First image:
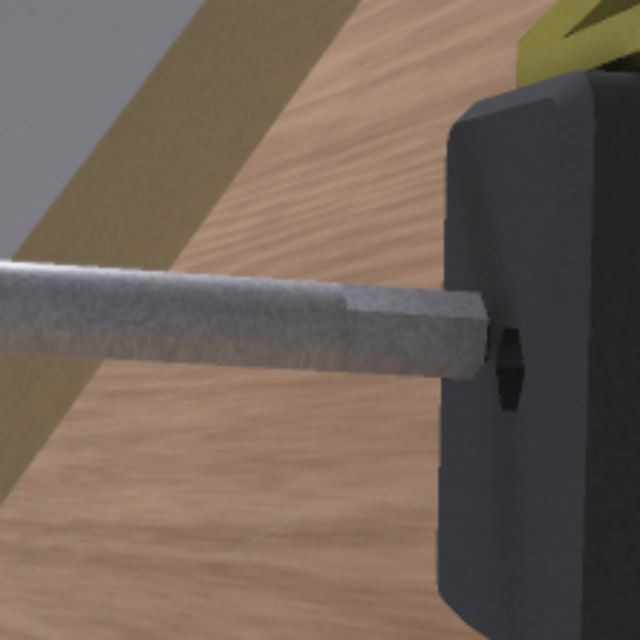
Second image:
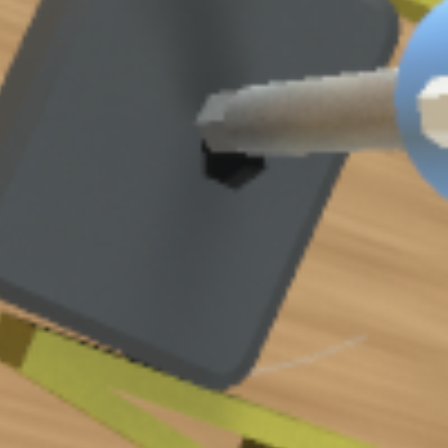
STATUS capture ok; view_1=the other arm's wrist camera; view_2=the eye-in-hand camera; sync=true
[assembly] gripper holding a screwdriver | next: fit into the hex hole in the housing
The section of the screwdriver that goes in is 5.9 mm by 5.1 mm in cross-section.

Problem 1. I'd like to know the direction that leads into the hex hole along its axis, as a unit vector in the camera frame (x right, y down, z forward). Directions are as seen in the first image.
[0.98, 0.01, 0.19]
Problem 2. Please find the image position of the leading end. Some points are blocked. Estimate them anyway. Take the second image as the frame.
[226, 123]
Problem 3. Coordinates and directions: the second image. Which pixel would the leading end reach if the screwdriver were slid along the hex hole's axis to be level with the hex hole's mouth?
[222, 122]
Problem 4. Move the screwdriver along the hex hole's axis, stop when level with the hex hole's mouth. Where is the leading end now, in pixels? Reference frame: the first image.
[501, 336]
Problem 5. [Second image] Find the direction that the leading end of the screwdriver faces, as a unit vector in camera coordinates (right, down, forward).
[-0.35, 0.03, 0.93]
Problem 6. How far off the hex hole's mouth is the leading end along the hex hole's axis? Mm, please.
1.4 mm
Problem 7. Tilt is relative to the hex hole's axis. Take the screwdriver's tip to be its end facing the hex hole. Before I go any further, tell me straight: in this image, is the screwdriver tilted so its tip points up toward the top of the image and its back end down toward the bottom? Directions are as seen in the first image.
No
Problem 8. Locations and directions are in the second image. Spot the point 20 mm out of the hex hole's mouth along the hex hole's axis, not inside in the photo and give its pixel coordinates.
[295, 162]
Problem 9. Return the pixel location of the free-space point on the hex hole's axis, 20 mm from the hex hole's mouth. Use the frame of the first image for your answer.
[212, 367]
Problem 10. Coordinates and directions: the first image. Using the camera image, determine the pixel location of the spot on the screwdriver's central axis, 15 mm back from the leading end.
[262, 323]
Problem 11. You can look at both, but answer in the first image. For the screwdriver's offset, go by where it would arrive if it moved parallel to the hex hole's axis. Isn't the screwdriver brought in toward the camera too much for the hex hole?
No
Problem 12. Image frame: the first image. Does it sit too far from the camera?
Yes.
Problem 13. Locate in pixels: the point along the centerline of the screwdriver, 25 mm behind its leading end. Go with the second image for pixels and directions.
[309, 116]
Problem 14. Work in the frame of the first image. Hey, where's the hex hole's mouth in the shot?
[509, 369]
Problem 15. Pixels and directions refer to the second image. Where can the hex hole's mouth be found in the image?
[233, 154]
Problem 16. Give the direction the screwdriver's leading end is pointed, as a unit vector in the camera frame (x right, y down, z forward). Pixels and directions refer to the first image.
[0.98, 0.05, 0.19]
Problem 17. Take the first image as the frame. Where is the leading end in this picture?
[480, 336]
